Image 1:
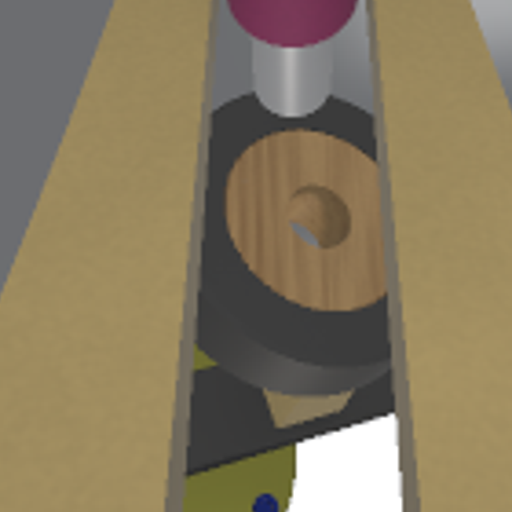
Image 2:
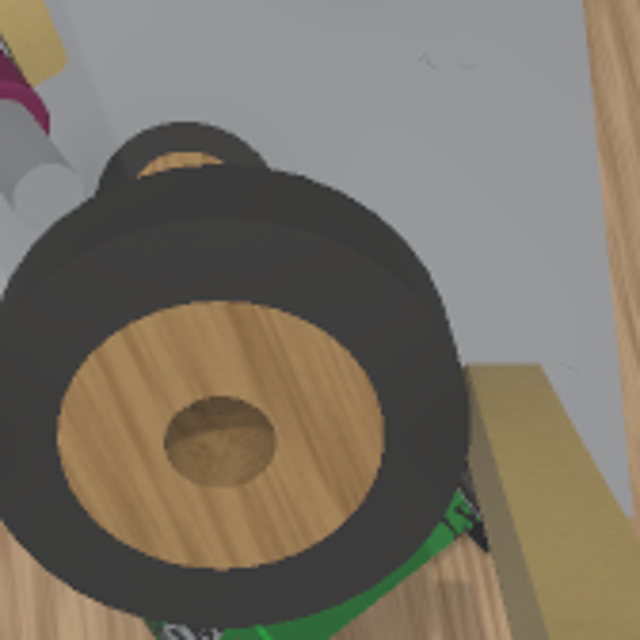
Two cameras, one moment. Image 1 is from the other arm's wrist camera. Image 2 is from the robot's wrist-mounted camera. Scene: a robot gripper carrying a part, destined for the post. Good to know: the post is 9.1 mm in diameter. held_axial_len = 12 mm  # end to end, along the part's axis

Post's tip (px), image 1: [292, 81]
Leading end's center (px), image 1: [319, 216]
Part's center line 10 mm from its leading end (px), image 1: [295, 246]
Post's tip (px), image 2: [48, 198]
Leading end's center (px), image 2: [219, 373]
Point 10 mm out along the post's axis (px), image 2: [73, 233]
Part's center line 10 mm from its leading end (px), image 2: [220, 431]
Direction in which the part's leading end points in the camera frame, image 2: [0.02, -0.53, 0.85]
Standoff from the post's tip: 45.9 mm
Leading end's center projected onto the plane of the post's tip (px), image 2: [76, 182]
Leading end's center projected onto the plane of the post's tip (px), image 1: [326, 81]

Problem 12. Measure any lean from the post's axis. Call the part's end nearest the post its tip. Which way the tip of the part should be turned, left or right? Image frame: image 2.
It should be turned to the left.

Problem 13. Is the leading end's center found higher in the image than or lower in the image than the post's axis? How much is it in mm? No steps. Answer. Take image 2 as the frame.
Higher, 1.5 mm

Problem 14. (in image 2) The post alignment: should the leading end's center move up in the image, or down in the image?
Down

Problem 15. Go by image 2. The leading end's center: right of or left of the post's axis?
Right

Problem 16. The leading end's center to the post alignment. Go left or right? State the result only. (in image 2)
Left

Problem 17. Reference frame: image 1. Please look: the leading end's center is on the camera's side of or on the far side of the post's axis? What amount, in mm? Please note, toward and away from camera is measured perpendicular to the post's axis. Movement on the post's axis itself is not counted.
Far side, 0.1 mm
